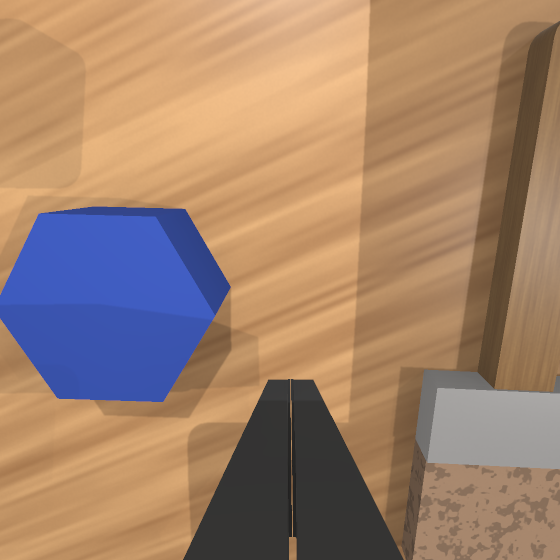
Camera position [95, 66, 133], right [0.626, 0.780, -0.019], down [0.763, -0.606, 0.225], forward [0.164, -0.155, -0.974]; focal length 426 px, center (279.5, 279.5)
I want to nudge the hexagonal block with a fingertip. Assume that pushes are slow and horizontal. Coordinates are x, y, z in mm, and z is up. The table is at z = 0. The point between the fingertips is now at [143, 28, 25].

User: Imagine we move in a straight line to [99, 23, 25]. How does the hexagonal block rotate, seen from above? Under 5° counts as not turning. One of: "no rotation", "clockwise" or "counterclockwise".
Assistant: counterclockwise
